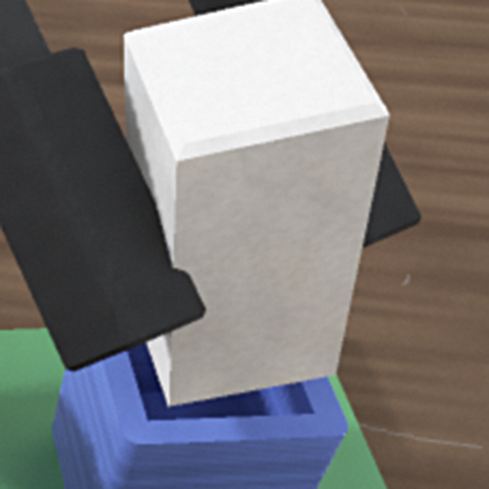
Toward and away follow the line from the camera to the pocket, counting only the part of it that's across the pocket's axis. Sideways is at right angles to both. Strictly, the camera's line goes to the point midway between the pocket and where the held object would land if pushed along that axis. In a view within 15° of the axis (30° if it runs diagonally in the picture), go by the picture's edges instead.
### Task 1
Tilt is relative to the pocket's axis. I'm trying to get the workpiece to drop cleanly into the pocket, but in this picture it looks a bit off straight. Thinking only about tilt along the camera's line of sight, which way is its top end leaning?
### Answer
Toward the camera
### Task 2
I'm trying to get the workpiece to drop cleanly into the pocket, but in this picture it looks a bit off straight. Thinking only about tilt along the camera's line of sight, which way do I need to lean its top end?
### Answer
Away from the camera
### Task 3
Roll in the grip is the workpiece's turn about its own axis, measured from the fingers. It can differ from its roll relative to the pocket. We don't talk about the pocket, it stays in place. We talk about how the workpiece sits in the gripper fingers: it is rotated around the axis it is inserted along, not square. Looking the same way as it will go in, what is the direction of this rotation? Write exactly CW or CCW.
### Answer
CW
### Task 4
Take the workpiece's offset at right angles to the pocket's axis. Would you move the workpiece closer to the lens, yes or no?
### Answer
No
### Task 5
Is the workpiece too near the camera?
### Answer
Yes
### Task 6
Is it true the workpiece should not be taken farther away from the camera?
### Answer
No
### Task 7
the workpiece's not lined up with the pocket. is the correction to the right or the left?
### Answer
to the left
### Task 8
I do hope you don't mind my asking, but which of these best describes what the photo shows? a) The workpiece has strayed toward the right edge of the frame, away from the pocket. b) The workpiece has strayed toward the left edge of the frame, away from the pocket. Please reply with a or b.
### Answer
a
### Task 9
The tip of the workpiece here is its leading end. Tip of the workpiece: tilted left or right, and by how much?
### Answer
Right by 9°
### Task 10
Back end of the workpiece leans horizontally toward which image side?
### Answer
Left
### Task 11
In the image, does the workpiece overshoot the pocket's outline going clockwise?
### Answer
No.
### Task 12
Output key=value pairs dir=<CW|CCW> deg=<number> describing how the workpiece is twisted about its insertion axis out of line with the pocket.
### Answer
dir=CCW deg=2
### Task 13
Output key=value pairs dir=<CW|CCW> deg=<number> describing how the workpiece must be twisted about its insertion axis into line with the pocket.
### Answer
dir=CW deg=2
